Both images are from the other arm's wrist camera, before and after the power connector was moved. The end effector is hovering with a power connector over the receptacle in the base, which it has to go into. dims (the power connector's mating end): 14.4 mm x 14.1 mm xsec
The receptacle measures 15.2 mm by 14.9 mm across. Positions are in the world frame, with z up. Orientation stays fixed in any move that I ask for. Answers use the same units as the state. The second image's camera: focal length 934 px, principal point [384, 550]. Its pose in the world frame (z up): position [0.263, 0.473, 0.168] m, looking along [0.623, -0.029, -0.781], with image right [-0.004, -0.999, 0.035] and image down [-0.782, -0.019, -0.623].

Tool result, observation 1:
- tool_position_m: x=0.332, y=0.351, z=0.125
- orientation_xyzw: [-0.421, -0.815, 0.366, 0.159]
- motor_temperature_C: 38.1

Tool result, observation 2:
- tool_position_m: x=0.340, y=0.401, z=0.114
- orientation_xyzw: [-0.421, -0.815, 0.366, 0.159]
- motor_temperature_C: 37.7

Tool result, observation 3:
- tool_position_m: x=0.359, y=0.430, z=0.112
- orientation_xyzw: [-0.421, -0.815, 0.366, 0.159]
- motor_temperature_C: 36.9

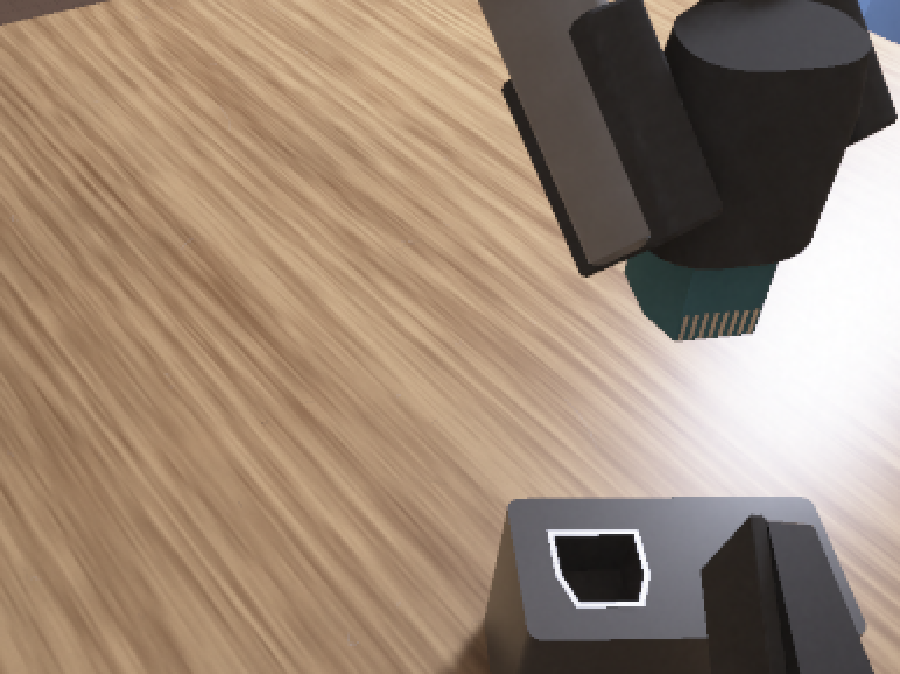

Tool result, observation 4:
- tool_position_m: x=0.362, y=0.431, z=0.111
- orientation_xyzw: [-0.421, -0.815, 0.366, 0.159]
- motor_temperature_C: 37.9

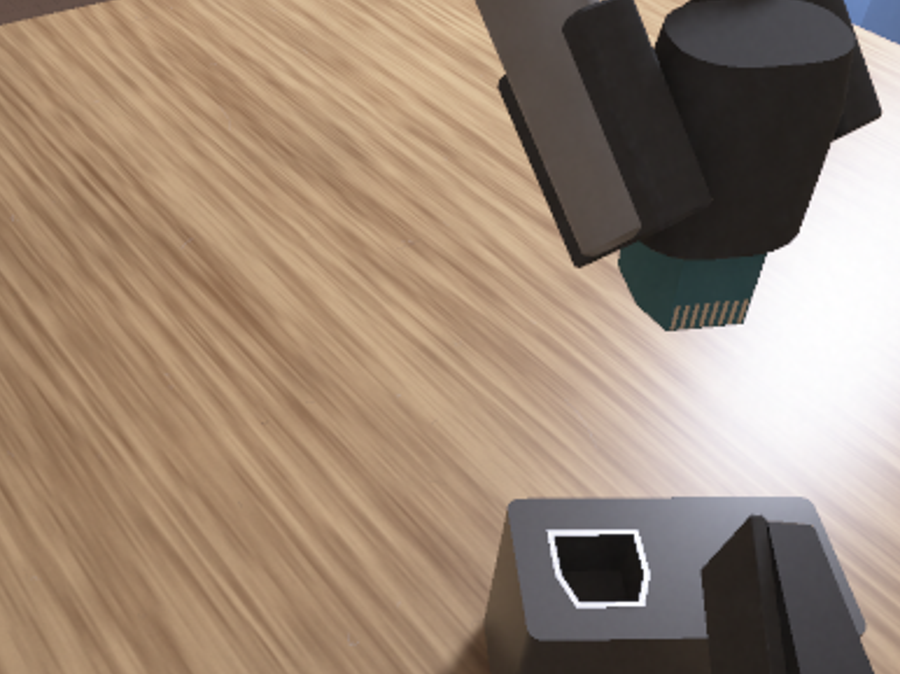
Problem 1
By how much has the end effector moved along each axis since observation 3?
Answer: x=0.003, y=0.001, z=-0.001
